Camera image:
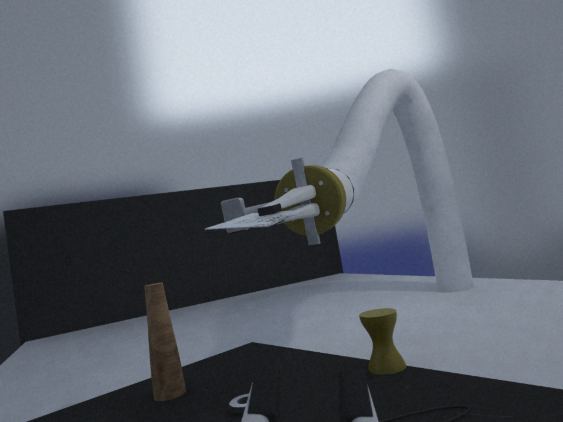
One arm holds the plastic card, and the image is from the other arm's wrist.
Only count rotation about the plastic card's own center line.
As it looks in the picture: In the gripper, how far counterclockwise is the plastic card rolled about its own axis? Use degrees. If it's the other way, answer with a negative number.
-6

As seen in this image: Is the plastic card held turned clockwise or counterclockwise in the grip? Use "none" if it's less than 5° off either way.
clockwise

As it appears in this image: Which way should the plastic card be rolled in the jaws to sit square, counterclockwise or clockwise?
counterclockwise
